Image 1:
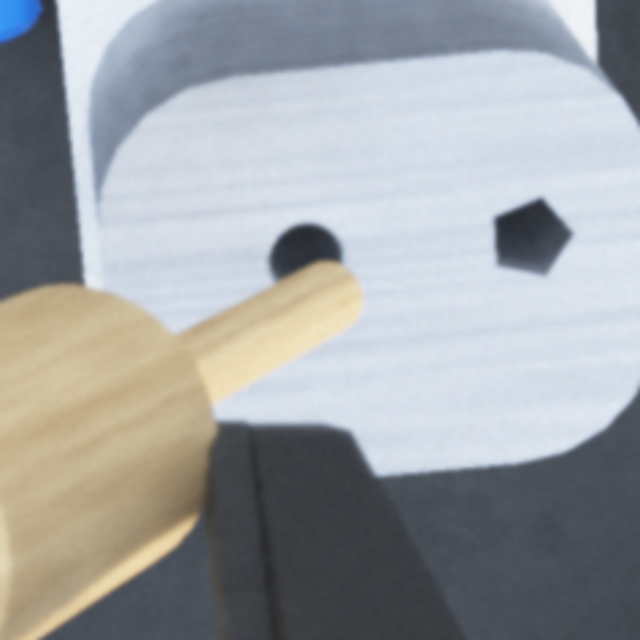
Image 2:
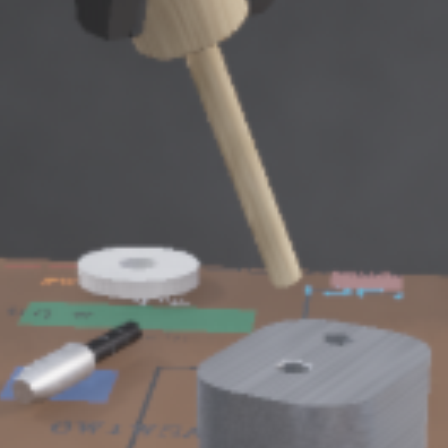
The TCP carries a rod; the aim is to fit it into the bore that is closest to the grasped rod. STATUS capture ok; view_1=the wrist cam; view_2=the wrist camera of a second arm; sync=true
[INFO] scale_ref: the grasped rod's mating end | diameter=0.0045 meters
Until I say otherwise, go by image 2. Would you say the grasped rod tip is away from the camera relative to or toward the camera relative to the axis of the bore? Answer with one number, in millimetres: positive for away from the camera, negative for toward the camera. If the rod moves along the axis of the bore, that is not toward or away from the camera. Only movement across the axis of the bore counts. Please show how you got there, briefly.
Image 2: tip at (286, 277), bore at (293, 367)
Image 1: tip at (328, 297), bore at (306, 259)
Let g be the gap along the axis, d the offset away from image 2's camera, and s the offset to the right in image 2
s ≈ -1.3 mm
In image 2 it looks 12.9 mm out along the axis: 0.94 g + 0.34 d = 12.9
In image 1 it looks 0.7 mm across the axis (right is positive): 0.96 d + 0.27 s = 0.7
Solving: g = 13.3 mm, d = 1.1 mm
=> 1.1
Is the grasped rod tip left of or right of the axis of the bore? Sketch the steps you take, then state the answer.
Tip at (286, 277), bore at (293, 367)
Gap along the axis ≈ 13.4 mm
Pushed straight in, it lands at (284, 364)
Its miss has a component of 8.9 px left
Scale that way ≈ 6.7 px/mm
Offset = 8.9 / 6.7 = 1.3 mm
=> Left
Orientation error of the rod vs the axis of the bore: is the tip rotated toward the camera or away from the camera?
Away
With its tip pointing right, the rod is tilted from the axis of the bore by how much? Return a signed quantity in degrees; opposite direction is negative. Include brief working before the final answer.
Tip at (286, 277)
30 mm back along its center line: (217, 95)
If it were straight, that would be at (289, 64)
The difference has a component of 70.3 px left
At about 7.41 px/mm, that's 70.3 / 7.41 = 9.5 mm
Its back end leans asin(9.5 / 30) = 18° that way, so its tip points right
=> 18
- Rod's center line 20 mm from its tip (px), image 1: (216, 357)
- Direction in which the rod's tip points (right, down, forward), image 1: [0.41, -0.19, 0.89]
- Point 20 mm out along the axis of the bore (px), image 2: (296, 234)
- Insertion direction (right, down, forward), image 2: [-0.04, 0.89, 0.46]
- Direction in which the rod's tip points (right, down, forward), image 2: [0.27, 0.68, 0.68]
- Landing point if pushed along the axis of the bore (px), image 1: (309, 235)
